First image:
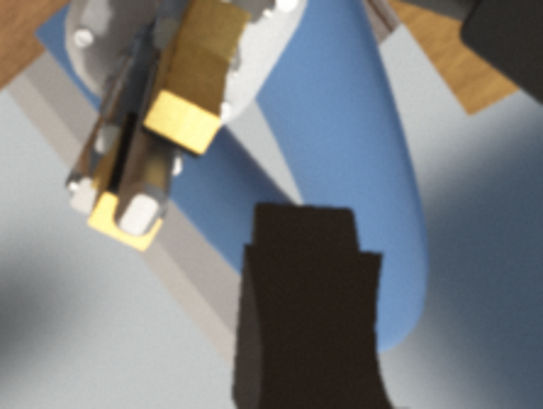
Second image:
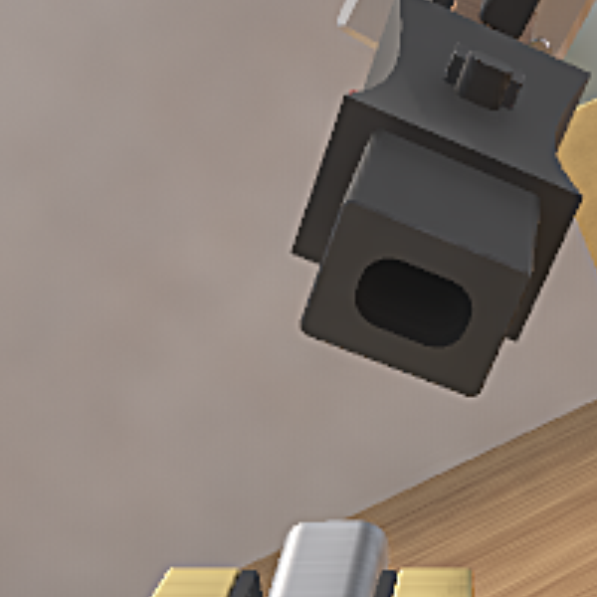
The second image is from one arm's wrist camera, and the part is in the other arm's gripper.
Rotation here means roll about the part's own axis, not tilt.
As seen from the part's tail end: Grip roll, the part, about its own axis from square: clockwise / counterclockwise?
Clockwise
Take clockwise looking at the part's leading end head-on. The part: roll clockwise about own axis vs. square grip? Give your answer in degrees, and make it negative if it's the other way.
-6
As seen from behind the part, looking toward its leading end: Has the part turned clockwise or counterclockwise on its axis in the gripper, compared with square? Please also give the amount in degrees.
Clockwise, 6°
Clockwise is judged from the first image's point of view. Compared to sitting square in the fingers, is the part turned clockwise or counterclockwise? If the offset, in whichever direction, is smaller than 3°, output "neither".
Clockwise
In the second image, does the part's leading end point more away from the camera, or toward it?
Toward
